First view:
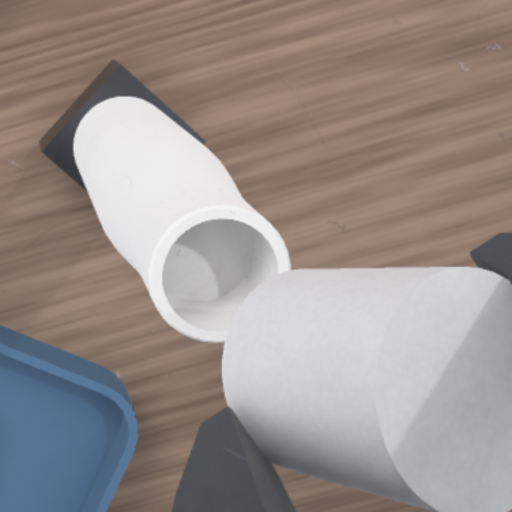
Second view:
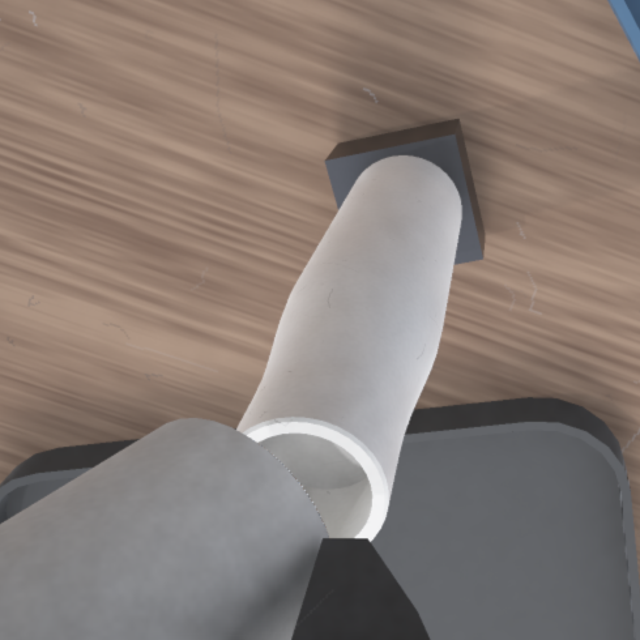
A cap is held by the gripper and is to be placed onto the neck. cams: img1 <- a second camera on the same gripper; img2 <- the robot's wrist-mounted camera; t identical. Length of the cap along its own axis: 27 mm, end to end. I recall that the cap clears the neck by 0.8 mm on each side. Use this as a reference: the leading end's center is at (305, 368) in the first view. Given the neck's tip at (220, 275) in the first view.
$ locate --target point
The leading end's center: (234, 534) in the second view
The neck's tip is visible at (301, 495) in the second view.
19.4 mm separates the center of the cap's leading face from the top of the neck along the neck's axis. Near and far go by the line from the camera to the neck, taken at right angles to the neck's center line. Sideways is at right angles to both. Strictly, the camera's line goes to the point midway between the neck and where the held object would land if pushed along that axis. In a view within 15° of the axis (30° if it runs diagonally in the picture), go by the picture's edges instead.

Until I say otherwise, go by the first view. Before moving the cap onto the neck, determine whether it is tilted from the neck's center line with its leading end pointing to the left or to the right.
left
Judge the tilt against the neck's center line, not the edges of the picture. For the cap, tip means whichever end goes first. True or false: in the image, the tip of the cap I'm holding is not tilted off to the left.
False
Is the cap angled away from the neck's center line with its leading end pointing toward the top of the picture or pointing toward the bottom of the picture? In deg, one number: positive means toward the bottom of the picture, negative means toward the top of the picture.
+16
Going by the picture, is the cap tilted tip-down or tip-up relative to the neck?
tip-down
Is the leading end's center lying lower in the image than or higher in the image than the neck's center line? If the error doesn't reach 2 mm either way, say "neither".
lower
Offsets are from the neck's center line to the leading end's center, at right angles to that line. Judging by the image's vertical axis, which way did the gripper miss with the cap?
Down
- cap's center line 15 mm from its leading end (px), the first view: (391, 380)
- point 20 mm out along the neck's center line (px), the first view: (255, 323)
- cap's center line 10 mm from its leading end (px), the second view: (154, 597)
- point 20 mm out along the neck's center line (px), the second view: (258, 613)
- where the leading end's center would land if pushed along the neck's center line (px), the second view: (281, 429)
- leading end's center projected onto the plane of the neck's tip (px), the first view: (264, 316)
